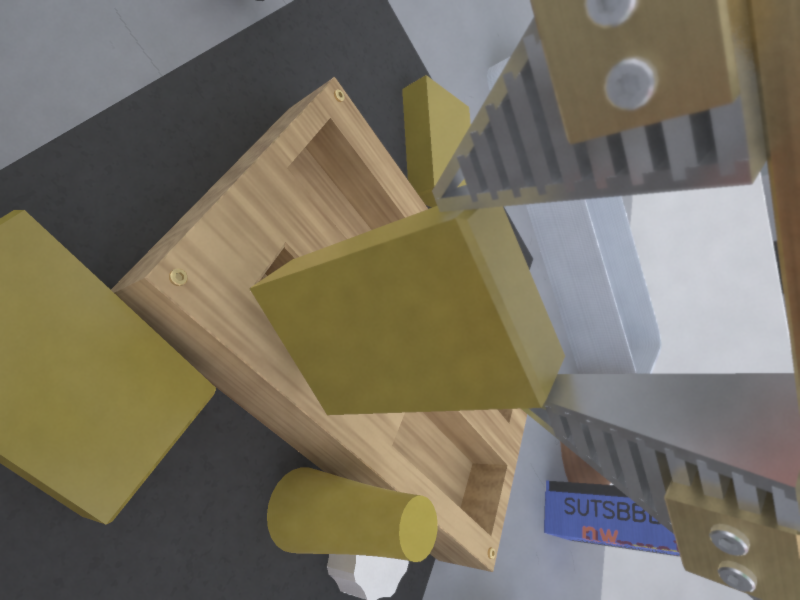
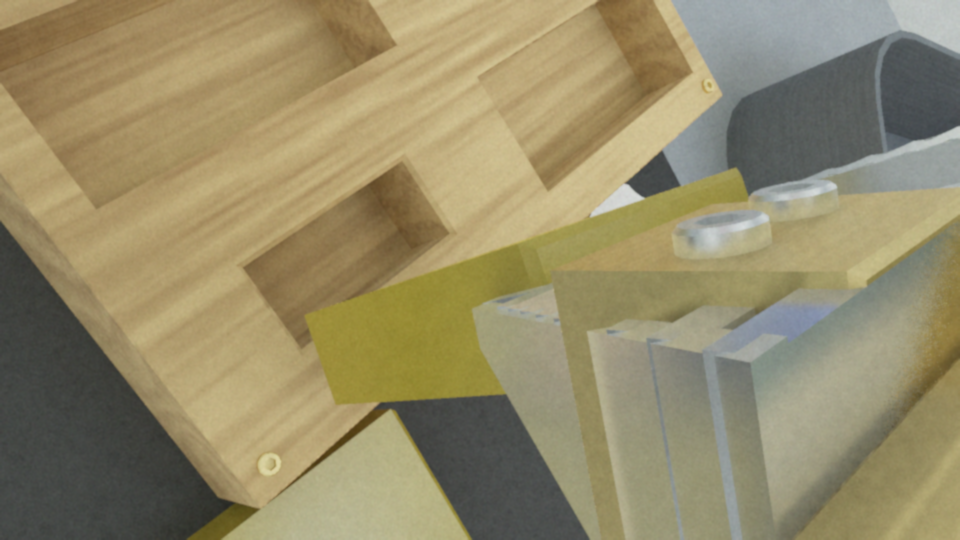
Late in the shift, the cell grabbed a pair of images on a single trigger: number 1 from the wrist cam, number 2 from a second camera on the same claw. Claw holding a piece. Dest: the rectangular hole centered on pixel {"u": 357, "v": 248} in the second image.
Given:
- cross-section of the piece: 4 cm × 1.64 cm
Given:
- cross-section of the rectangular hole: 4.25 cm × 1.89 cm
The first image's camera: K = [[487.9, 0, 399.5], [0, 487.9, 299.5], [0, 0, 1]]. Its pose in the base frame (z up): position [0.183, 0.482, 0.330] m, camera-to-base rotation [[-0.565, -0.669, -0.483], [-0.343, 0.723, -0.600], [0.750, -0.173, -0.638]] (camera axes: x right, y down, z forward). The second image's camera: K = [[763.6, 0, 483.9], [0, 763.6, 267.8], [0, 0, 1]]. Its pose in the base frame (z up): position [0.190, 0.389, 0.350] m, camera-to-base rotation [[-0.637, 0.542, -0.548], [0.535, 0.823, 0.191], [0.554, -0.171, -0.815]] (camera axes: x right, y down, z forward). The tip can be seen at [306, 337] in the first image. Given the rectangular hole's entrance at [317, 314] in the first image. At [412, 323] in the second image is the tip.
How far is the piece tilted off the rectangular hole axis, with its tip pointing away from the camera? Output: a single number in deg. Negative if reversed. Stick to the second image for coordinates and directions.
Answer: 0.0
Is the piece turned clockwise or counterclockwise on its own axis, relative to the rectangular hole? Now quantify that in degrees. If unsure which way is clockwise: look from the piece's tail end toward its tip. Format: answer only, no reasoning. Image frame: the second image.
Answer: 17.1° clockwise
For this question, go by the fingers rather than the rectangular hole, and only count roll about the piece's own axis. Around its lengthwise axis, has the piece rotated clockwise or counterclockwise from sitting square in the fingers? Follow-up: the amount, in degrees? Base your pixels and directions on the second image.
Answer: 0.5° clockwise
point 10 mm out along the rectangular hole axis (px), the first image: [338, 309]
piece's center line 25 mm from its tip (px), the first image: [372, 325]
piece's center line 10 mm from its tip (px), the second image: [439, 317]
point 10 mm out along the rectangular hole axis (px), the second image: [379, 238]
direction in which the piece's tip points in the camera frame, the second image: [-0.55, 0.17, 0.81]
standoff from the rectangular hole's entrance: 12.9 mm
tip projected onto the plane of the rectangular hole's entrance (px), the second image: [381, 330]
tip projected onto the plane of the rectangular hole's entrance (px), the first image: [278, 343]
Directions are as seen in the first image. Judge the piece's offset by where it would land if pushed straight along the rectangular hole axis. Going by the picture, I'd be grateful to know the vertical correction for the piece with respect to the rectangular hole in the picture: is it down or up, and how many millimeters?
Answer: Up, 5.9 mm
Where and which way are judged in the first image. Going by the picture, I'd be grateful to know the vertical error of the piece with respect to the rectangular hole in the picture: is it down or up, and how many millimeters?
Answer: Down, 5.9 mm
